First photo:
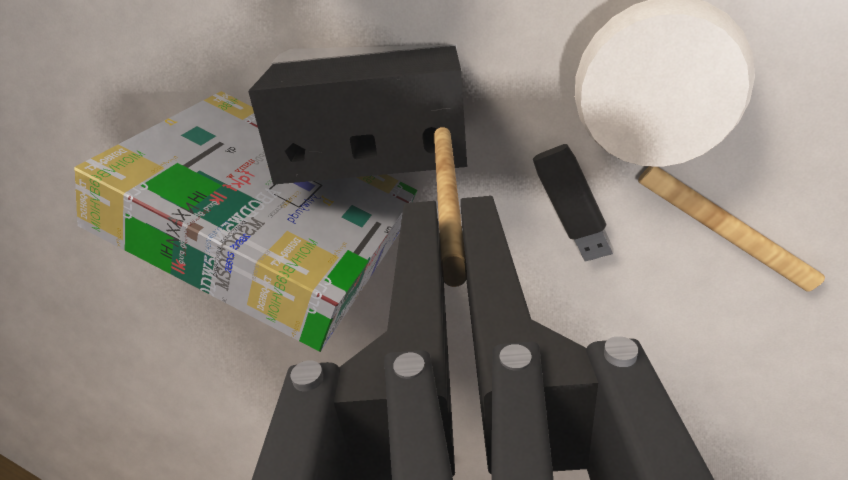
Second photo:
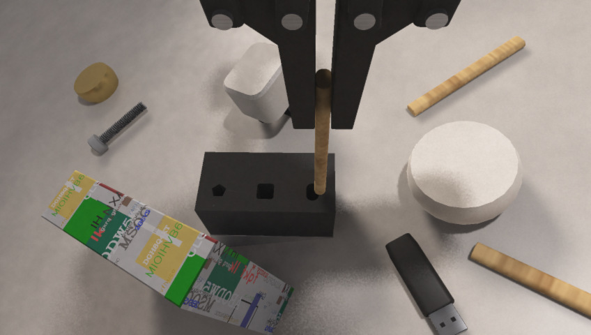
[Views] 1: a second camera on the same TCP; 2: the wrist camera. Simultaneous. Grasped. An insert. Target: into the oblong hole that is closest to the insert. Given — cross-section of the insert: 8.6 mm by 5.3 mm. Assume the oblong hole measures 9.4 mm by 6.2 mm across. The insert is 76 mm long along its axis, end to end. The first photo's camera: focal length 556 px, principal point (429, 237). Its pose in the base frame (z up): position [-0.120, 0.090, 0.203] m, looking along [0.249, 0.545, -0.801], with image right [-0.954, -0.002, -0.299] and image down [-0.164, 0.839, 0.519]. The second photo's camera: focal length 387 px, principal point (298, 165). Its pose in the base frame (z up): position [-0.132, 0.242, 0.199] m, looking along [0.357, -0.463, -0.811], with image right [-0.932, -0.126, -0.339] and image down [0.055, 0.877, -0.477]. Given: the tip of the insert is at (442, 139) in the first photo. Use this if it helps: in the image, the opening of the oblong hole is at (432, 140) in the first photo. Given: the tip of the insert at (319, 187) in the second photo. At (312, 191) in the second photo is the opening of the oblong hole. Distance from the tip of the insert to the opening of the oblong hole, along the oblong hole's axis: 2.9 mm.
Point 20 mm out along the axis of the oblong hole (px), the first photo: (433, 164)
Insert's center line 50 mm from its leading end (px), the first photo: (449, 212)
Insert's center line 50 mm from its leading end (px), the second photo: (322, 126)
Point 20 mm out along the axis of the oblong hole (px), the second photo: (312, 172)
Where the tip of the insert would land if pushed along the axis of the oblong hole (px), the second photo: (319, 189)
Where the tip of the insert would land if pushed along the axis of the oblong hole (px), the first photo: (442, 136)
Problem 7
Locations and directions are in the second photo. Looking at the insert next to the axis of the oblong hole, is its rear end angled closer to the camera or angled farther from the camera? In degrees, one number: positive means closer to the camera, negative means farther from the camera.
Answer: 0
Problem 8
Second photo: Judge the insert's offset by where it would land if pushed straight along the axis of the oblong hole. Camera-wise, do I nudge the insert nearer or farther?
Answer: nearer
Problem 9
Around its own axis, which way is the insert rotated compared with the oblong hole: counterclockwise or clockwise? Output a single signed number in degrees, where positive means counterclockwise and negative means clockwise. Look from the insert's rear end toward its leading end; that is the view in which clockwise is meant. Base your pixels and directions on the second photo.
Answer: 0
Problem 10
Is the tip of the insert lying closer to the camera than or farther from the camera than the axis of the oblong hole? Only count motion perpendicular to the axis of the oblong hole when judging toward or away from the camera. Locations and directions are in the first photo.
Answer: Closer
